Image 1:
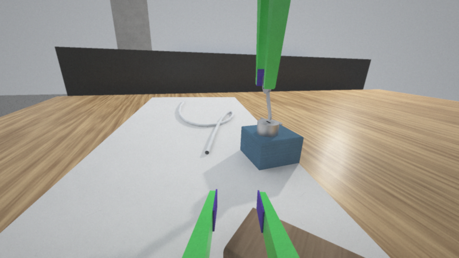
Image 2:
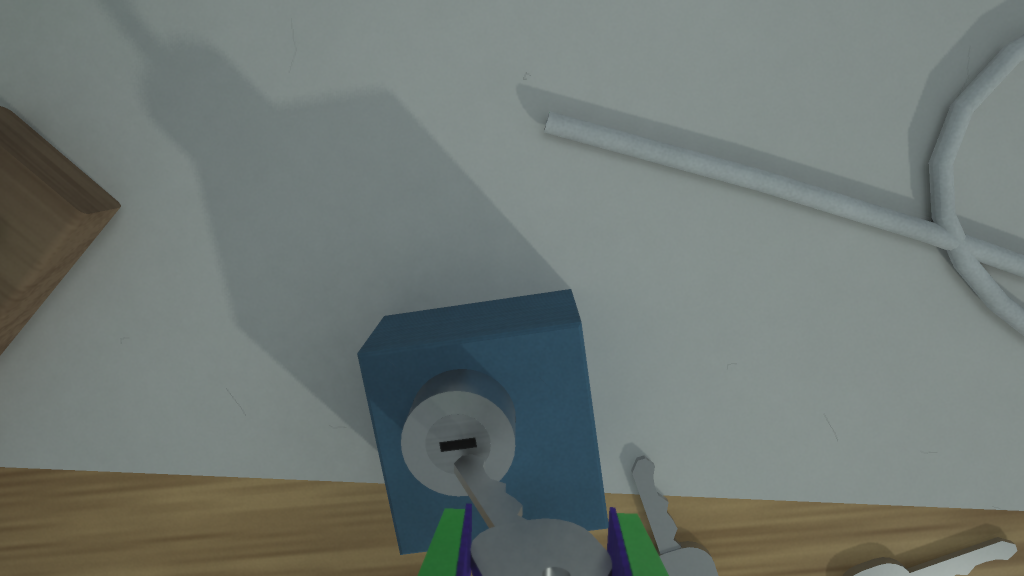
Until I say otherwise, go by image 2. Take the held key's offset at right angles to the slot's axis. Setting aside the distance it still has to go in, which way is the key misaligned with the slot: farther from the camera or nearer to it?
Farther

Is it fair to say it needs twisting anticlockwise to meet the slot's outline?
Yes

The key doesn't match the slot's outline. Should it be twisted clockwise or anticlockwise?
anticlockwise

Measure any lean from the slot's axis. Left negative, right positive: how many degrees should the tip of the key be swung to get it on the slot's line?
20°

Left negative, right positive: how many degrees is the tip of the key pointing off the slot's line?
-20°

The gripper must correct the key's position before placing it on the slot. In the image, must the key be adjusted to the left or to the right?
To the left

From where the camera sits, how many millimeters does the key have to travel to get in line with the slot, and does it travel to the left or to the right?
2.2 mm, to the left

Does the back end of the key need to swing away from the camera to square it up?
Yes
